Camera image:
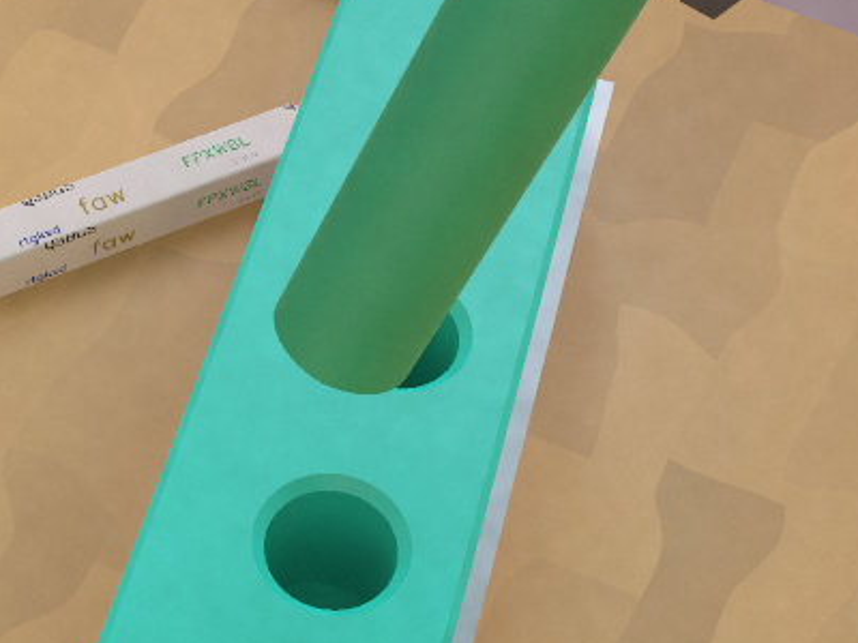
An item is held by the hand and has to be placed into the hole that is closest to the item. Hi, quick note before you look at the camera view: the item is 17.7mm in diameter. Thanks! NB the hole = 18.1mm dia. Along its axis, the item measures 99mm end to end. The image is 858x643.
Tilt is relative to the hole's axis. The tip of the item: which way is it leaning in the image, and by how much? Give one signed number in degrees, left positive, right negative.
17°
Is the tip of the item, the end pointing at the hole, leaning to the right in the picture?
No
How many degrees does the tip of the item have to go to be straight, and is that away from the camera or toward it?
13°, away from the camera
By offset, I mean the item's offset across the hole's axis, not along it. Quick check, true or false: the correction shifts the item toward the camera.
True
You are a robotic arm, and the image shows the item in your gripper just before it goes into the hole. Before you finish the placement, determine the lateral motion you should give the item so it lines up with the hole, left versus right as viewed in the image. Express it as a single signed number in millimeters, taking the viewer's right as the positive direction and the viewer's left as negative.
+2.9 mm
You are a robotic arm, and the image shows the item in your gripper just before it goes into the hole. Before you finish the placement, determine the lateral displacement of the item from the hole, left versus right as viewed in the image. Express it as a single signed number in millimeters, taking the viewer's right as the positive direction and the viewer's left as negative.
-2.9 mm
